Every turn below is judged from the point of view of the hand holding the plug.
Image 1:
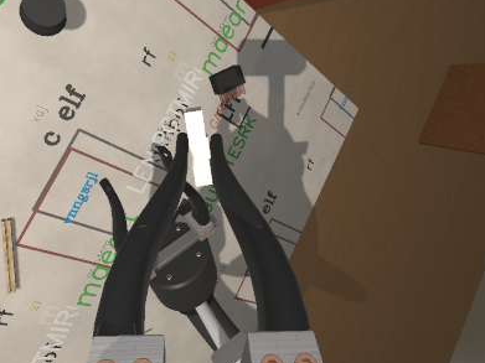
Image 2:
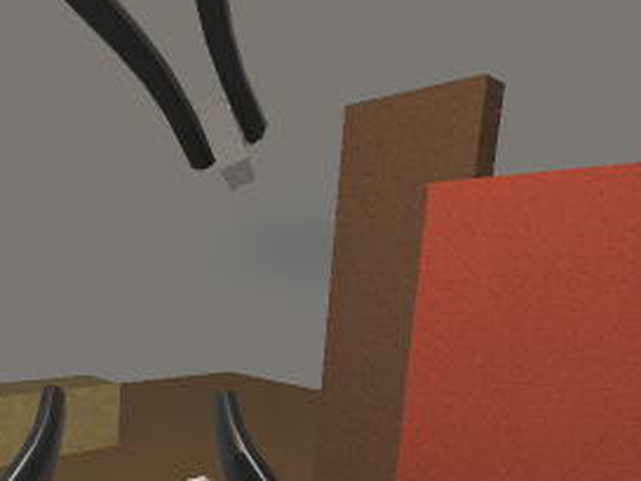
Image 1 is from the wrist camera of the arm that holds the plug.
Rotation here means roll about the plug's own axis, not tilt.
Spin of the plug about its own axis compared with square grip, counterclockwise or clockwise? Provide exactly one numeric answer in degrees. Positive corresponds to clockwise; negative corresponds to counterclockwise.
-10.3
